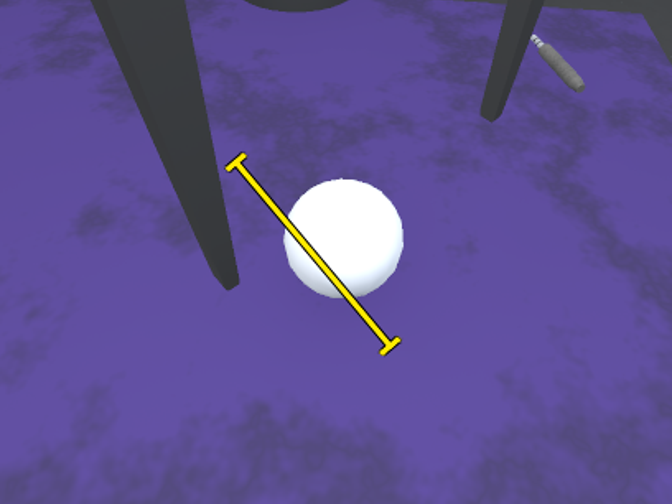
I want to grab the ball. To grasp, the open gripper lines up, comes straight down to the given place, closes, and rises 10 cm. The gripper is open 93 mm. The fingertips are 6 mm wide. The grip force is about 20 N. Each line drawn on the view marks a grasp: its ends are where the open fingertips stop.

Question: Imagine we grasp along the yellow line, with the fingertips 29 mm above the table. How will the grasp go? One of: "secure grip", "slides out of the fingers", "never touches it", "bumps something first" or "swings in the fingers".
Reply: slides out of the fingers
